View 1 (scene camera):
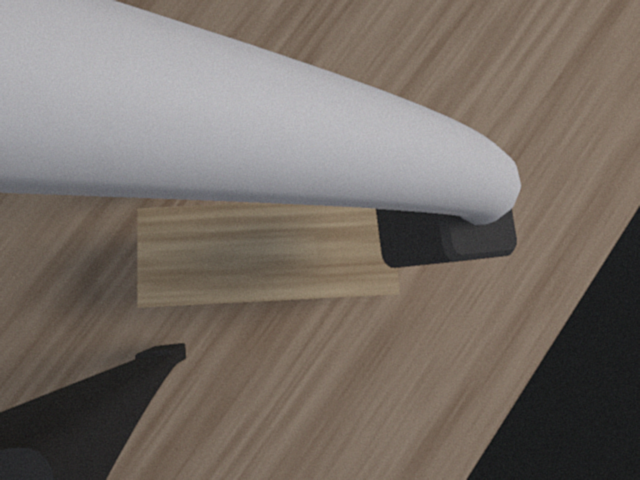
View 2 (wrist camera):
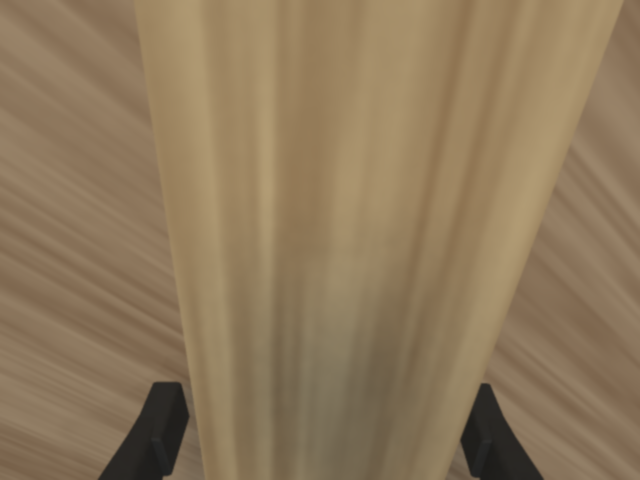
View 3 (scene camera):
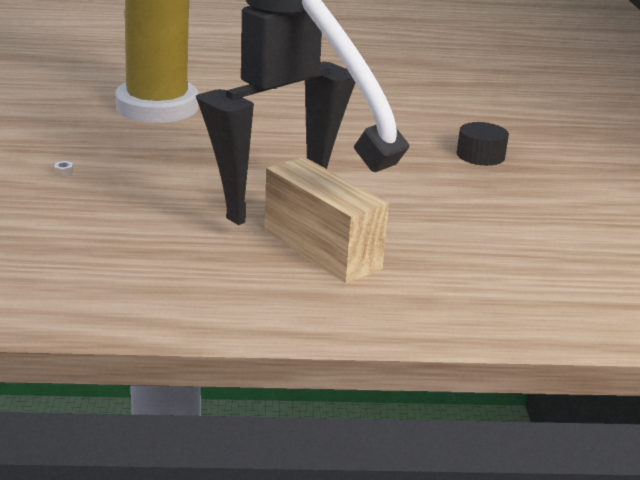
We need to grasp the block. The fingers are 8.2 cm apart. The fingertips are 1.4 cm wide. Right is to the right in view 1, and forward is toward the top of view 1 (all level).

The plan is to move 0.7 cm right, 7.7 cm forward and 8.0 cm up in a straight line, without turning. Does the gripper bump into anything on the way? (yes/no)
yes
